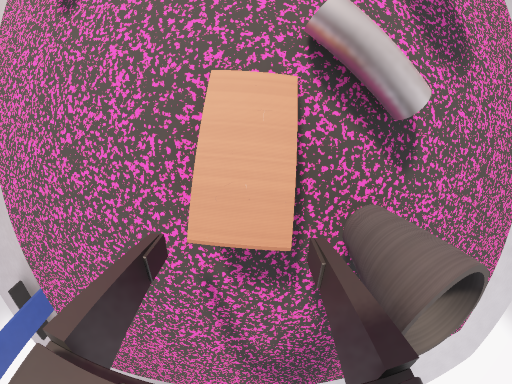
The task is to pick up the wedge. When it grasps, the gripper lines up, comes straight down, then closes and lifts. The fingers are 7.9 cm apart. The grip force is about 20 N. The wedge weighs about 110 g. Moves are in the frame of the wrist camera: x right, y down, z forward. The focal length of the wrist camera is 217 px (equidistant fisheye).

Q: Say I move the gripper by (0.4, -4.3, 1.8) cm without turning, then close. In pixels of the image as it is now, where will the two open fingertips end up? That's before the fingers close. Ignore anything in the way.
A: (181, 171) and (307, 173)

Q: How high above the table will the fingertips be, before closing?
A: 0.8 cm

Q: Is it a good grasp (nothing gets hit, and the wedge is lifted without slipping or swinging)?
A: Yes
